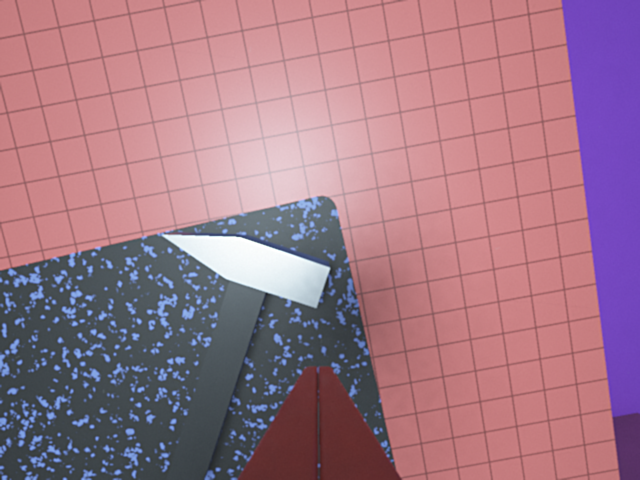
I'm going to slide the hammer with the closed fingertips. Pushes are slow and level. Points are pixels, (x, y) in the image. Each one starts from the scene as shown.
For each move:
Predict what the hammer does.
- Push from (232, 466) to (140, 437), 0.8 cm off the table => It slides, and turns clockwise by about 20° (seen from above).
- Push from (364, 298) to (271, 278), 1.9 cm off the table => It slides along with almost no turn.
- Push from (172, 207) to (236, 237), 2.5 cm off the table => It slides along with almost no turn.
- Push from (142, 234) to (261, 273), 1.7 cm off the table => It slides, and turns clockwise by about 10° (seen from above).
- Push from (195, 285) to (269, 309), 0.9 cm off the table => It slides, and turns counterclockwise by about 35° (seen from above).
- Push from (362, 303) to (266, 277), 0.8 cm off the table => It slides along with almost no turn.
